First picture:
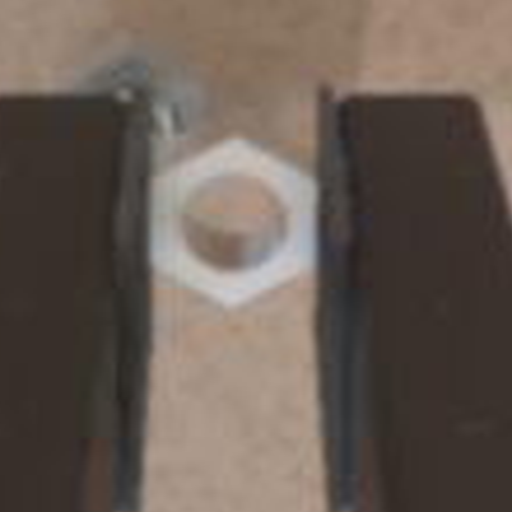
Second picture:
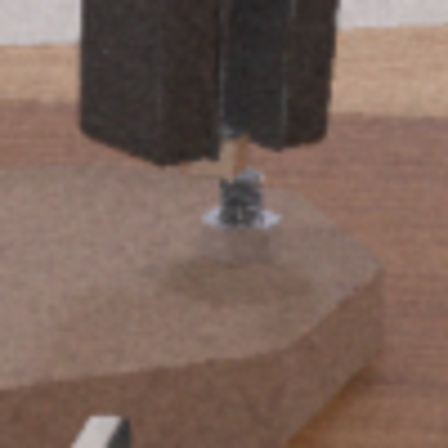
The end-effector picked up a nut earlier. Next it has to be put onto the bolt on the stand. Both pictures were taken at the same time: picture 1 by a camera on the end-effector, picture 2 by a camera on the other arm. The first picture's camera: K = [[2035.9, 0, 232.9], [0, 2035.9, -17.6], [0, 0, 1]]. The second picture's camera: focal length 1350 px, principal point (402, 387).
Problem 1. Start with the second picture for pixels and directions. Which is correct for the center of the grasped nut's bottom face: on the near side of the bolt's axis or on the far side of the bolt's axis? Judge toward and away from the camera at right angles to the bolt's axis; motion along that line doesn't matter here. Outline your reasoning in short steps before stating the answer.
The second picture: leading end at (204, 168), bolt at (241, 173)
The first picture: leading end at (233, 185), bolt at (130, 175)
Let g be the gap along the axis, d the offset away from the second picture's camera, and s the offset to the right in the second picture
s ≈ -6.3 mm
In the second picture it looks 0.6 mm out along the axis: 0.96 g + 0.28 d = 0.6
In the first picture it looks 8.4 mm across the axis (right is positive): -0.66 d - 0.75 s = 8.4
Solving: g = 2.2 mm, d = -5.6 mm
Answer: near side

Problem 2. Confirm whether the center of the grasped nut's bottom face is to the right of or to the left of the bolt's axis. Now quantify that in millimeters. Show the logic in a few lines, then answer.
Leading end at (204, 168), bolt at (241, 173)
Gap along the axis ≈ 2.3 mm
Pushed straight on, it lands at (204, 181)
Its miss has a component of 36.3 px left
Scale that way ≈ 5.74 px/mm
Offset = 36.3 / 5.74 = 6.3 mm
Answer: left, 6.3 mm
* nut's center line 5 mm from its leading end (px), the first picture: (233, 213)
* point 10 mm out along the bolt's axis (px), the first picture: (131, 233)
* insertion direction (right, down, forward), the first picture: [-0.06, -0.37, 0.93]
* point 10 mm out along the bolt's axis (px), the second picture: (241, 117)
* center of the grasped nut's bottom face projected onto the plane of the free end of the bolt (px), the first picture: (231, 173)

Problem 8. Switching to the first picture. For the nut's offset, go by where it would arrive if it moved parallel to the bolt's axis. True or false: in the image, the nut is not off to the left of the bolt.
True
